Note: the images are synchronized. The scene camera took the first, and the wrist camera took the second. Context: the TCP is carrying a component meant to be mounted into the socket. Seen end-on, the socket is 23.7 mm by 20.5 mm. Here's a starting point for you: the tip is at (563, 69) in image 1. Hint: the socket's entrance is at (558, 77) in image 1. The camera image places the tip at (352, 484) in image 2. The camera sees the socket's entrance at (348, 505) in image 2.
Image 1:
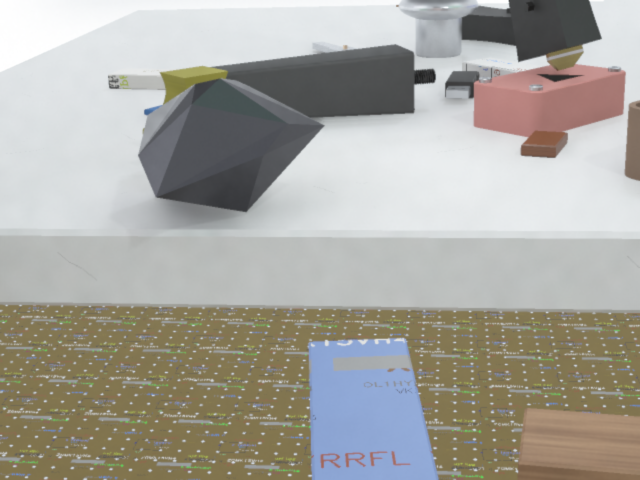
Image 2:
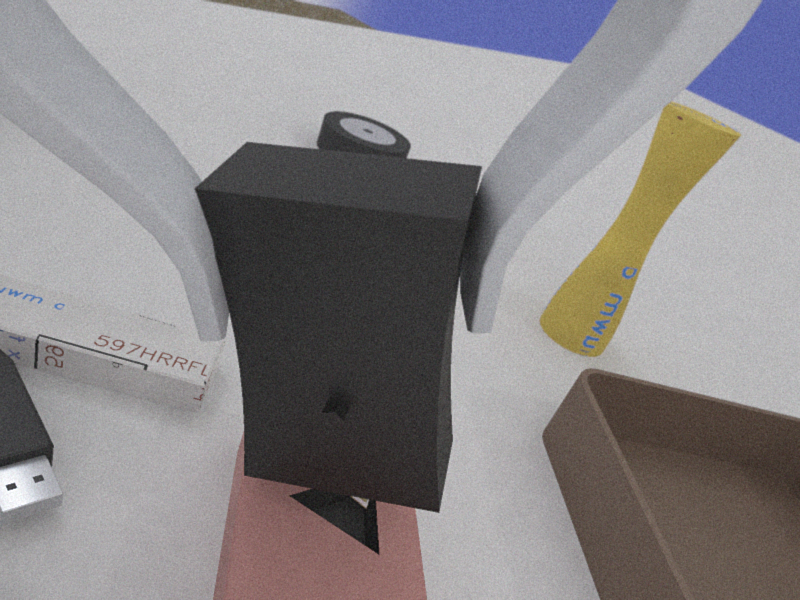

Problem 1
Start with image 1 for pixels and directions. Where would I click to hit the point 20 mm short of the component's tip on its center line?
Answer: (553, 28)

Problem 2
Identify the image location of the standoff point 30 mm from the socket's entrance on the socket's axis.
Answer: (560, 14)

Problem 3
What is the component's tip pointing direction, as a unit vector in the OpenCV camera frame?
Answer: [0.25, 0.96, 0.10]

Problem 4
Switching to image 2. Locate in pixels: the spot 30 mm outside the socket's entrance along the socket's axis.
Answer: (391, 410)

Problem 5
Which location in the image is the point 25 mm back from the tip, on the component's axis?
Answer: (350, 404)

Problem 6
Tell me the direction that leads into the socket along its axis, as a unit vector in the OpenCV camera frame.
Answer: [-0.33, 0.79, 0.51]

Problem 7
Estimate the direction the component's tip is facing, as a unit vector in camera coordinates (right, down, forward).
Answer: [-0.02, 0.81, 0.58]

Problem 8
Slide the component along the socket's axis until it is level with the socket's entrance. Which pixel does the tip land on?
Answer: (348, 493)

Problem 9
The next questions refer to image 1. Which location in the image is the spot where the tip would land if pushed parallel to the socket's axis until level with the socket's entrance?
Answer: (562, 76)

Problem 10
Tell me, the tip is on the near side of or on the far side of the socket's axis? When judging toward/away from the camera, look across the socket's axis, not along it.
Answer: far side

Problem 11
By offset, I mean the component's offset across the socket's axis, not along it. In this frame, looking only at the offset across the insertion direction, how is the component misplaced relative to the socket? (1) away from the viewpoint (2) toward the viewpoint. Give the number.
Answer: 1

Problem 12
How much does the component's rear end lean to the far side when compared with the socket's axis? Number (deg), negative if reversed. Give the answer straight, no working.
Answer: 10.2

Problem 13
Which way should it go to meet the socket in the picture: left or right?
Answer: Left

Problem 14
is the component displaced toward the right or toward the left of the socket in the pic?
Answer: toward the right

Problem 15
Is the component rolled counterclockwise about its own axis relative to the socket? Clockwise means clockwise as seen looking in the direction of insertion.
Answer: no

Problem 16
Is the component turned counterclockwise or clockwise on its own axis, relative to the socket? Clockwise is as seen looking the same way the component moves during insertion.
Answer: clockwise

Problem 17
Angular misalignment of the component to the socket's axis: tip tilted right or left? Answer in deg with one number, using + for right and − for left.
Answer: 15.1

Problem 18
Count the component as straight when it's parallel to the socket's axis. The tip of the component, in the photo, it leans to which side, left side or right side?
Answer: right
